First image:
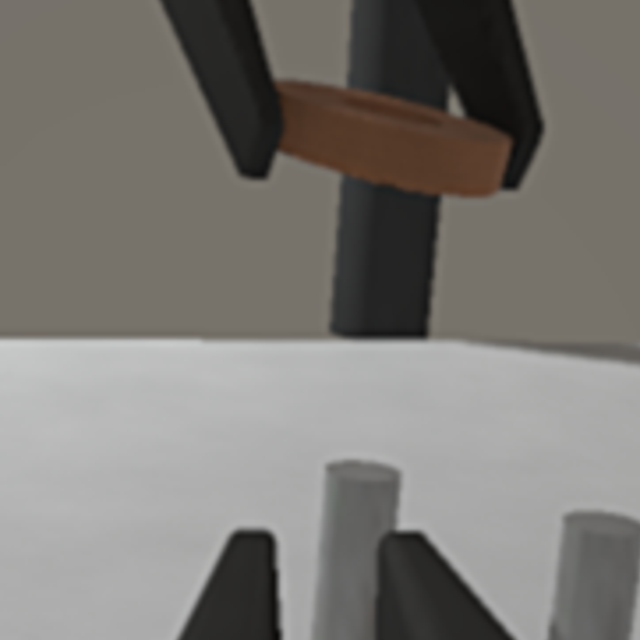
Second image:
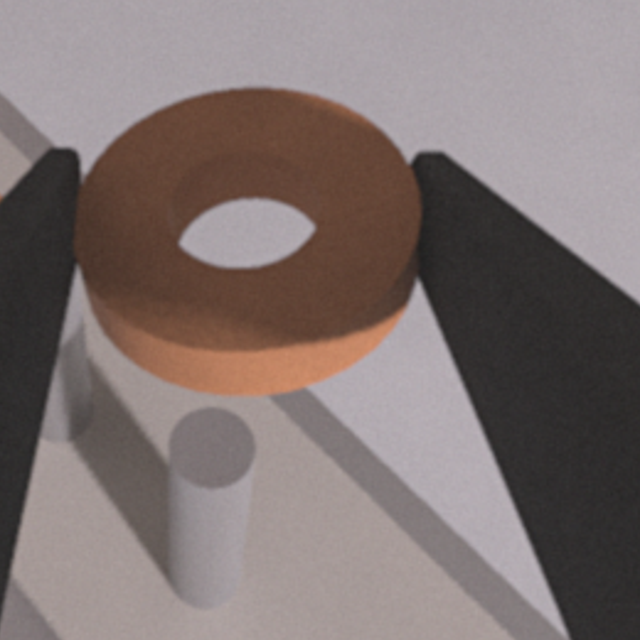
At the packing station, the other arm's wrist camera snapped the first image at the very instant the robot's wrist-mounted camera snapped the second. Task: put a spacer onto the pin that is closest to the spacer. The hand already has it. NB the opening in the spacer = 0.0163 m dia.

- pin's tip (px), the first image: (363, 470)
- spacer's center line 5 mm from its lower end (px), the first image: (384, 130)
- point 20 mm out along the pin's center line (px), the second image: (215, 380)
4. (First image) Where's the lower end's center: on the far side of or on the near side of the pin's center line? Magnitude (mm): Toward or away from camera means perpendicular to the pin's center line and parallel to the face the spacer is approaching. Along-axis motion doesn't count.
2.1 mm to the near side
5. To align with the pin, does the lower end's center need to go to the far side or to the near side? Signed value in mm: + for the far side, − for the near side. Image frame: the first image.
+2.1
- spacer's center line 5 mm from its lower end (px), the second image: (245, 225)
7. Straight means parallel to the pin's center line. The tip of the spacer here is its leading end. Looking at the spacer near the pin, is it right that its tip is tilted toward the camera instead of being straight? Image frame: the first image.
No
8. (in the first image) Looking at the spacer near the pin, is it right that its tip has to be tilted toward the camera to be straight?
Yes
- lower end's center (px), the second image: (249, 254)
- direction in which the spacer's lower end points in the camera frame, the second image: [0.11, 0.70, 0.71]
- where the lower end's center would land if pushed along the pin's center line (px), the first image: (348, 472)
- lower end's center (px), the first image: (376, 163)
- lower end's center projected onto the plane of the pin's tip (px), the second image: (233, 440)
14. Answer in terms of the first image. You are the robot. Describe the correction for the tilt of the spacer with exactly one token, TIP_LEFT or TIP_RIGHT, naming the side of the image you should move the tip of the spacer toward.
TIP_RIGHT
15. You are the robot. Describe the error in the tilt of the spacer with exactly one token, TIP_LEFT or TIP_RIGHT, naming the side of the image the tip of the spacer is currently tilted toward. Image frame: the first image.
TIP_LEFT
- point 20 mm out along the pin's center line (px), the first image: (375, 345)
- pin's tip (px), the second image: (211, 447)
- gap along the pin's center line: 47.7 mm
